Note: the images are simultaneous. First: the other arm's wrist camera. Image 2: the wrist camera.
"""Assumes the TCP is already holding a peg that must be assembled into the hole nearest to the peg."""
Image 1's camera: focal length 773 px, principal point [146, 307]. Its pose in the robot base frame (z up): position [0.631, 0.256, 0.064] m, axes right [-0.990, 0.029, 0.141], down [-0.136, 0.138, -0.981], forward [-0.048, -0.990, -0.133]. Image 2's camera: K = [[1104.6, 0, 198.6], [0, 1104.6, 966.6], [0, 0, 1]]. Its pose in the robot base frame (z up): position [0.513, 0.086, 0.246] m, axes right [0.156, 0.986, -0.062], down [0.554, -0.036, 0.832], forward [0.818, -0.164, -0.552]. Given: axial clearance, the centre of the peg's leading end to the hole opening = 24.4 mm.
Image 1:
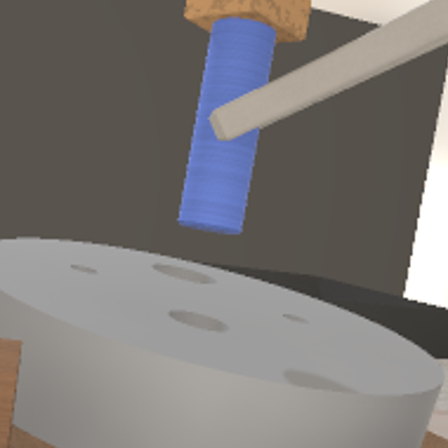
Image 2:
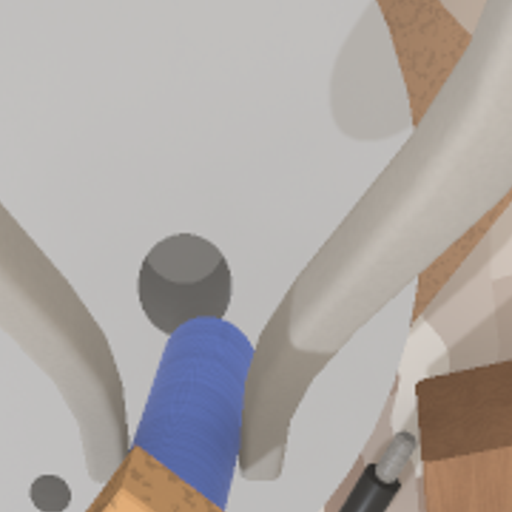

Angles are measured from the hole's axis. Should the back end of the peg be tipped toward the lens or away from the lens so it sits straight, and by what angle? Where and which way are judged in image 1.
Toward the lens, 10°

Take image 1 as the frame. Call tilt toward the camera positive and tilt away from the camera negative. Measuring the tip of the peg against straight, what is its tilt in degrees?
+10°

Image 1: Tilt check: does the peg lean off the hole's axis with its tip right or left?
right

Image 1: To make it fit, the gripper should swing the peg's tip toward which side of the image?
Left

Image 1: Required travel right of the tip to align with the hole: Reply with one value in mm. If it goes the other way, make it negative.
3.5

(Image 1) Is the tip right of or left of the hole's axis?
left

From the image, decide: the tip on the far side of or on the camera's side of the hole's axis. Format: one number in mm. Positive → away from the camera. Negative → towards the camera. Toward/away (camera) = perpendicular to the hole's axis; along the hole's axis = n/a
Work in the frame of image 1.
-4.0
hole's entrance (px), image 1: [199, 320]
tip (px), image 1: [209, 229]
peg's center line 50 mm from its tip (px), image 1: [243, 32]
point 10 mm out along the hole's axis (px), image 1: [208, 284]
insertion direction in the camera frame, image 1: [-0.23, 0.95, 0.22]
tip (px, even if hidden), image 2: [210, 365]
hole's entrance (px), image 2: [184, 287]
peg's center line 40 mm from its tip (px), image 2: [170, 502]
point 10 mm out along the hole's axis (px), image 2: [185, 309]
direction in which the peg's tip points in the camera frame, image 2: [0.15, -0.81, 0.56]
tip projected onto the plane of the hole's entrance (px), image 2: [207, 308]
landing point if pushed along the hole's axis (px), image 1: [185, 320]
